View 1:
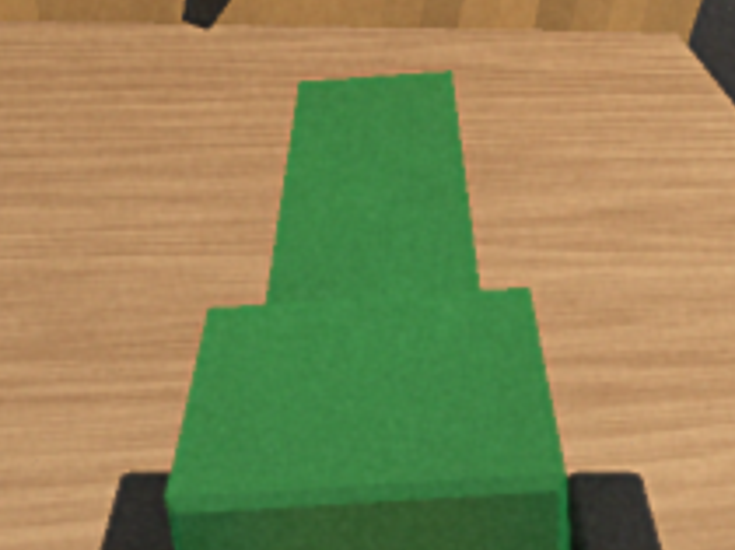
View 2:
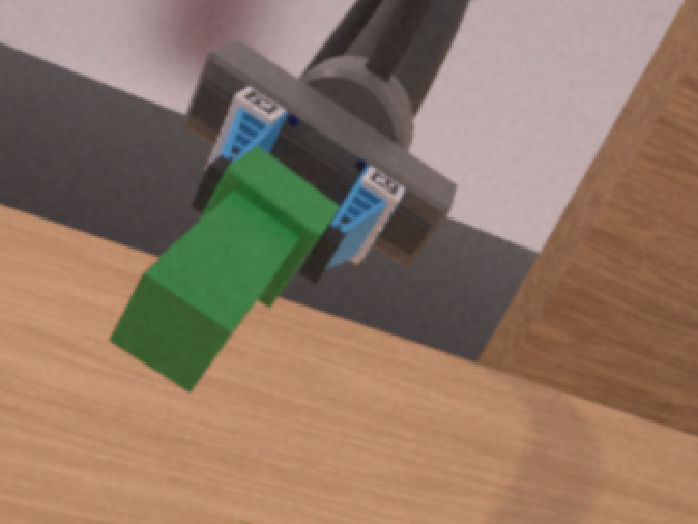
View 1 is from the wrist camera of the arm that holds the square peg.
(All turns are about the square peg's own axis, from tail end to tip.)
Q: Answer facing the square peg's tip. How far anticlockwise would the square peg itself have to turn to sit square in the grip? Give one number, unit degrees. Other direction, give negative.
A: 5
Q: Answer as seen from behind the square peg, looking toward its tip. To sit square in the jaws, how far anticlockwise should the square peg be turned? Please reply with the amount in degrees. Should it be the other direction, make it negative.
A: -5
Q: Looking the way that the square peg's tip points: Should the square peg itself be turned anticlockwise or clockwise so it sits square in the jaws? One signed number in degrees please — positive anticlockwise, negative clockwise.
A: -5
